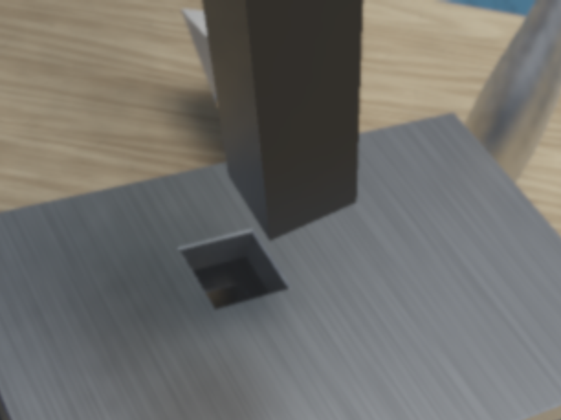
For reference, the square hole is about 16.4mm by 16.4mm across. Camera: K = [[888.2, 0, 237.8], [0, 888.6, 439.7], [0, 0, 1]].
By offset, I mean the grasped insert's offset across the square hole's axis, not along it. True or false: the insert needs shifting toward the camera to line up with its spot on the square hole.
False

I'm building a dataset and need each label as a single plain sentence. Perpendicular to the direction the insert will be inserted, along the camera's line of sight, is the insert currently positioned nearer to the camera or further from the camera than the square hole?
It is positioned nearer to the camera.

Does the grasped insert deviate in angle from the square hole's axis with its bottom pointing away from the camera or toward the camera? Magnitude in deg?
away, 9°

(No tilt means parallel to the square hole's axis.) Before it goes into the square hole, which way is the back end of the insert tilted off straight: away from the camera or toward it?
The back end is tilted 9° toward the camera.

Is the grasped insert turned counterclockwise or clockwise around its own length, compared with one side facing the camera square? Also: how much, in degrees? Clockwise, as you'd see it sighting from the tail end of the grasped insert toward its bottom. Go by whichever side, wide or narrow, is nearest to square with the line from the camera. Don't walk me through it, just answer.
counterclockwise, 24°

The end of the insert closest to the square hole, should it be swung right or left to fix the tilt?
It should be swung left.

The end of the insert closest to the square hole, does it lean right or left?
It leans right.
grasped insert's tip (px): (291, 189)
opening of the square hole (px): (234, 267)
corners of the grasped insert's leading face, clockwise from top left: (228, 176), (311, 139), (356, 202), (269, 241)
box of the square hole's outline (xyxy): [179, 230, 289, 308]
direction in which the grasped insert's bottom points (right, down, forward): [0.10, 0.44, 0.89]
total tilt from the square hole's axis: 16°
